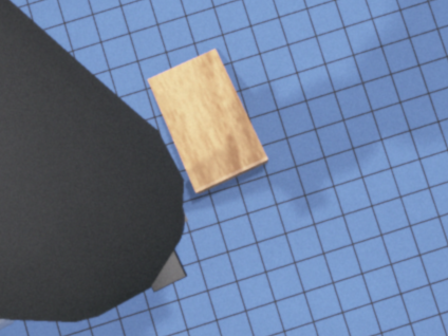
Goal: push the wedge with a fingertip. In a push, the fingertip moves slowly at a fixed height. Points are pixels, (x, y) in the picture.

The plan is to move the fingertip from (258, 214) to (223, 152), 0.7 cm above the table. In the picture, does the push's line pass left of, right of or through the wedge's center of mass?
Through it

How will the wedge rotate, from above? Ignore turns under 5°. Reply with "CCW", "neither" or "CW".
neither
